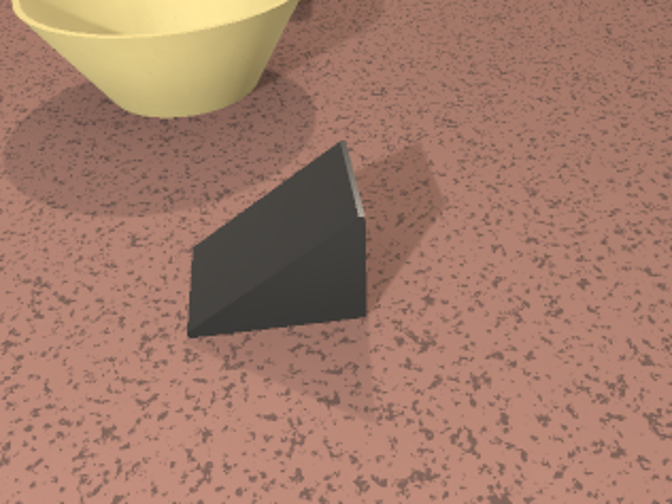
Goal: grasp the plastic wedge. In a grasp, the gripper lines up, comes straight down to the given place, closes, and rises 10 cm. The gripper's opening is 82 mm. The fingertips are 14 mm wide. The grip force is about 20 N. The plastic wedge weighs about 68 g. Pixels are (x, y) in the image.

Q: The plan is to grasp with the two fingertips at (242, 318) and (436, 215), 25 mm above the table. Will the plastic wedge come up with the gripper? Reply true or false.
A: false
